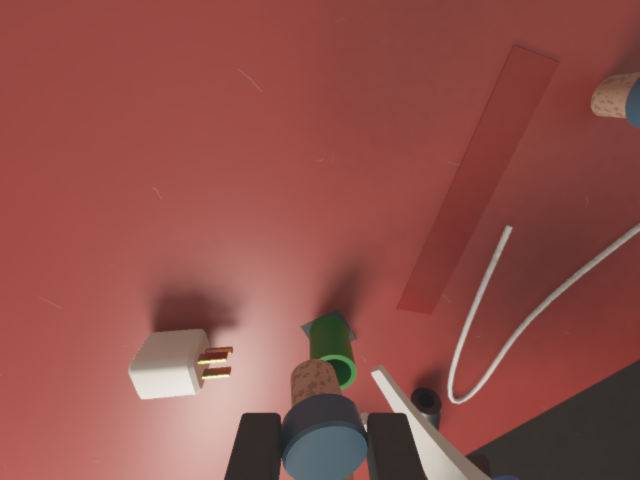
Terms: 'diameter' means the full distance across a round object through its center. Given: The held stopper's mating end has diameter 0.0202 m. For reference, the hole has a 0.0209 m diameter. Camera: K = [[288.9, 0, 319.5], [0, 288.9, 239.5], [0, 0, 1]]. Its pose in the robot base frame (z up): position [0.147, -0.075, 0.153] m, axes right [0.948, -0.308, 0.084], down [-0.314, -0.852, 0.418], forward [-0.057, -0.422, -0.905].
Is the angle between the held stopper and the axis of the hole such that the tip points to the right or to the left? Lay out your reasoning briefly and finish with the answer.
Tip at [312, 377]
30 mm back along its center line: [325, 448]
If it were straight, that would be at [314, 450]
The difference has a component of 11.2 px to the right
At about 3.08 px/mm, that's 11.2 / 3.08 = 3.6 mm
Its back end leans asin(3.6 / 30) = 7° that way, so its tip points to the left
Answer: left
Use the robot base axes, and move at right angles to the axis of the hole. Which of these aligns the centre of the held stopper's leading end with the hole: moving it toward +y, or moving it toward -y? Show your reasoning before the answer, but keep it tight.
Move to the right ≈ 10.0 mm, along [0.97, -0.25, 0.04]
Move further from the camera ≈ 32.4 mm, along [-0.25, -0.96, 0.08]
y: 10.0 × -0.25 + 32.4 × -0.96 = -33.6 mm
Answer: -y
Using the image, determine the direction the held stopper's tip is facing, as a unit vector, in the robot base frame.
[-0.10, -0.06, -0.99]
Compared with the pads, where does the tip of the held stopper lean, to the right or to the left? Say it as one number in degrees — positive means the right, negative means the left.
-9
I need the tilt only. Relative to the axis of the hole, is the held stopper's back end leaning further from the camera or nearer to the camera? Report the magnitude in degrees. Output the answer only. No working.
0°
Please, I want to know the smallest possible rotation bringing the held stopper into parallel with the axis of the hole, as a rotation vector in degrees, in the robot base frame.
[-2, -7, 1]
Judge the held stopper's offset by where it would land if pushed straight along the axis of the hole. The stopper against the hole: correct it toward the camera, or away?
away
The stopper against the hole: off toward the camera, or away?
toward the camera
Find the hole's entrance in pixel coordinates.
[333, 373]
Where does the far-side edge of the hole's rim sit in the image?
[334, 387]
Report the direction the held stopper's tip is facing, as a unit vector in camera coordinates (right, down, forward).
[-0.16, -0.33, 0.93]
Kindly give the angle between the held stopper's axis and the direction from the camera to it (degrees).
45°
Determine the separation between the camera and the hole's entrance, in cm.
18.1 cm
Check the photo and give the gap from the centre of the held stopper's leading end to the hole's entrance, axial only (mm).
33.1 mm
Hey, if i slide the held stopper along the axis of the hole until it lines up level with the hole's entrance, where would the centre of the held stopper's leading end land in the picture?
[311, 327]
